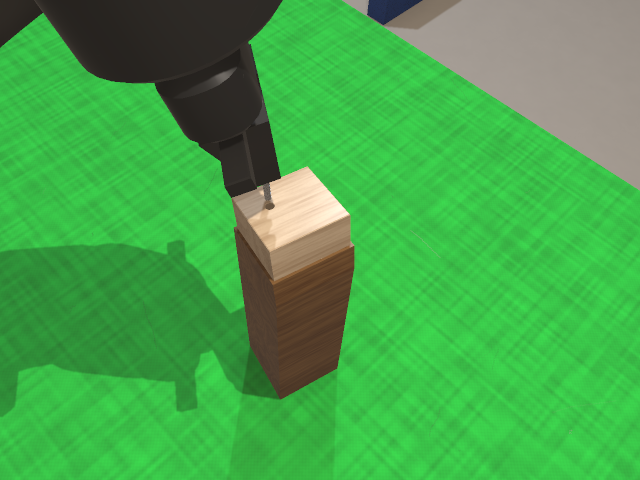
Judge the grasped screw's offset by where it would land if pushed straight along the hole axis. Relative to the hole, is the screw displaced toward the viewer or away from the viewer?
Away from the viewer

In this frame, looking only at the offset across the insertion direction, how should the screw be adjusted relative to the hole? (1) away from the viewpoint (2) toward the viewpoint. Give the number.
2
